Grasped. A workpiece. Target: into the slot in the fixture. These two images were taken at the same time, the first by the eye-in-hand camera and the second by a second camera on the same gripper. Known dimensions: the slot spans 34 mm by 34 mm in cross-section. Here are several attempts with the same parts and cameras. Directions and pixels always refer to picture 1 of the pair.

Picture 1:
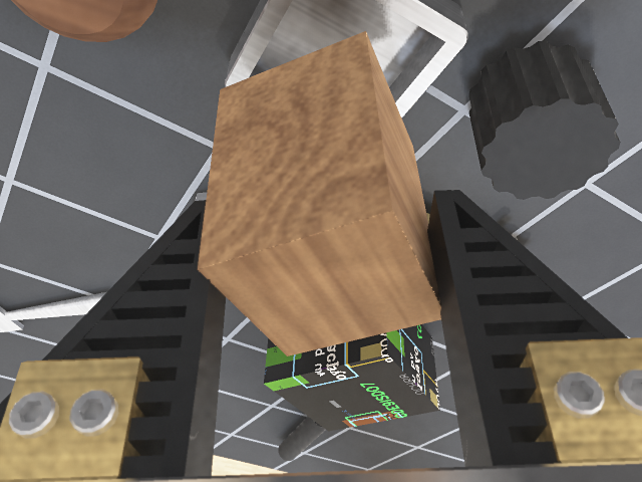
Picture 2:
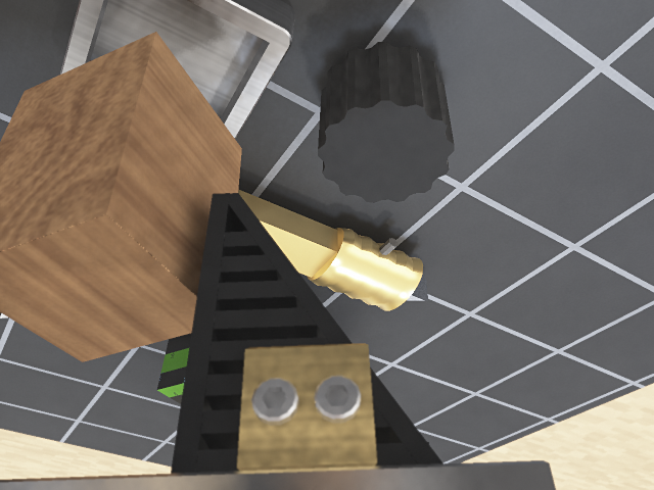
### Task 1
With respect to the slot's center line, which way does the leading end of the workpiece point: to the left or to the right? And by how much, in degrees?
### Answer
left, 4°

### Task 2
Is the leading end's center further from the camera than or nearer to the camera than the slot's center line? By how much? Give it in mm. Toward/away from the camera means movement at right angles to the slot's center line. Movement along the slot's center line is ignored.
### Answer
further, 3.1 mm

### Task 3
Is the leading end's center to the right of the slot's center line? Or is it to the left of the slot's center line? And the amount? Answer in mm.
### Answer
left, 4.0 mm
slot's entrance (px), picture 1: [341, 64]
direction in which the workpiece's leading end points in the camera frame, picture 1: [-0.03, -0.78, 0.63]

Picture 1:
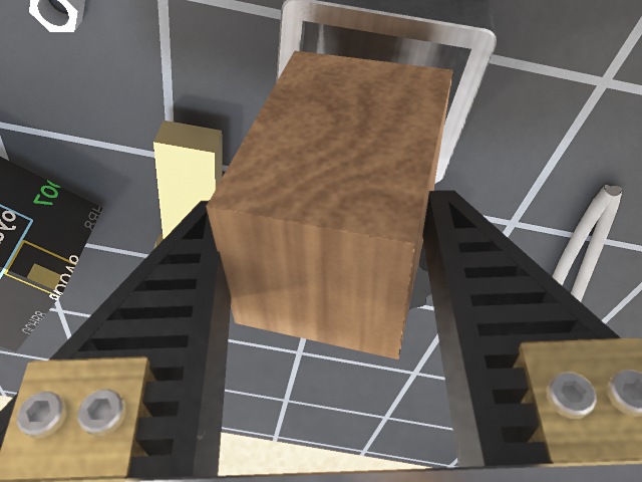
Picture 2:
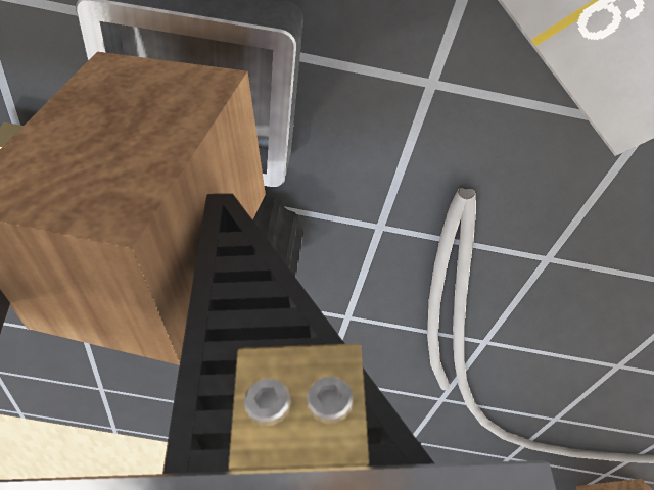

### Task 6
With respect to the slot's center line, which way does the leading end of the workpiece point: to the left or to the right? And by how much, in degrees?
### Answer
right, 9°

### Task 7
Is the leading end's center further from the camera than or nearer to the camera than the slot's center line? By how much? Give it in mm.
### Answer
further, 2.3 mm

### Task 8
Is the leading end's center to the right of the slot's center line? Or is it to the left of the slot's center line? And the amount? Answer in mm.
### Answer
left, 0.2 mm
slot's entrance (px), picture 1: [371, 104]
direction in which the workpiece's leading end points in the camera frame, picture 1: [0.26, -0.72, 0.64]

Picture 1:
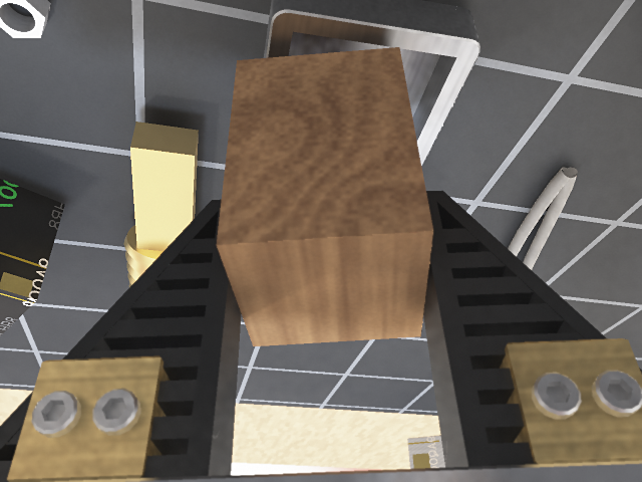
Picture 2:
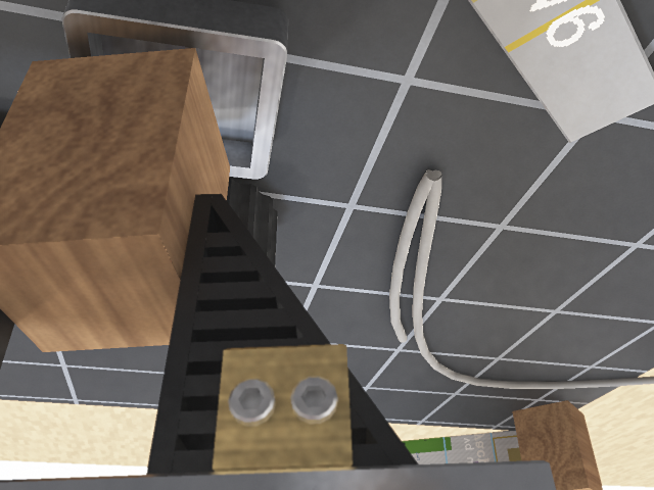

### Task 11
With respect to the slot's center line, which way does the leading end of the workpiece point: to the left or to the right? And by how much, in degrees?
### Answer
left, 1°

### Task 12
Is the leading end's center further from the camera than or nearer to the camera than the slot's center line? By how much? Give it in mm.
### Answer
nearer, 1.8 mm

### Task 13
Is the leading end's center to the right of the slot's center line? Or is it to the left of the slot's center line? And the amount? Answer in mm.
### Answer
left, 7.3 mm
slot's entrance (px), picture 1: [356, 107]
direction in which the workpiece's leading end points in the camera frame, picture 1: [-0.02, -0.79, 0.62]

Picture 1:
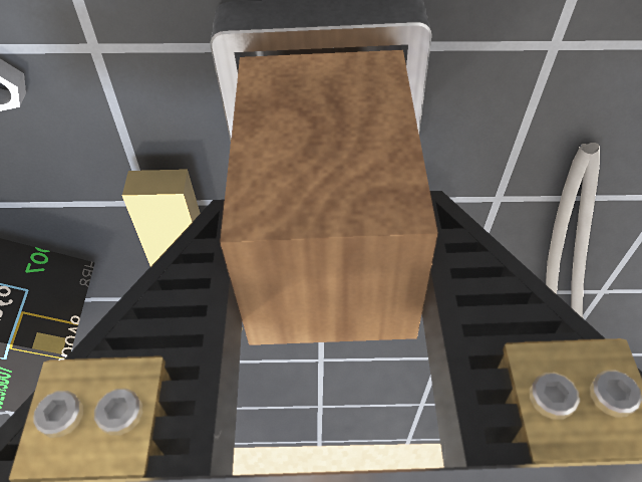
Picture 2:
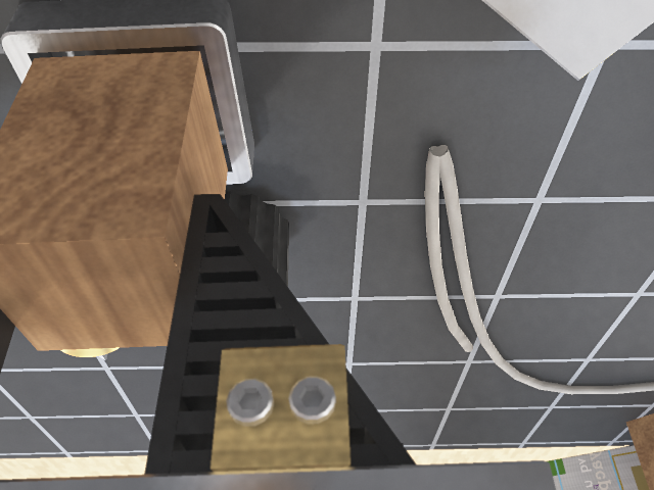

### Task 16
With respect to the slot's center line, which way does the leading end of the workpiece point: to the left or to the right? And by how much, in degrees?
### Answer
0°

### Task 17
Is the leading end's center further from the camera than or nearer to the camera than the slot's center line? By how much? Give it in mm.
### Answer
0.0 mm

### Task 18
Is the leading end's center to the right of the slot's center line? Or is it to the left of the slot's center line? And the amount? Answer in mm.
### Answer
0.0 mm
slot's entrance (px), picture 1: [323, 116]
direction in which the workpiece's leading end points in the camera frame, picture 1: [-0.02, -0.79, 0.62]
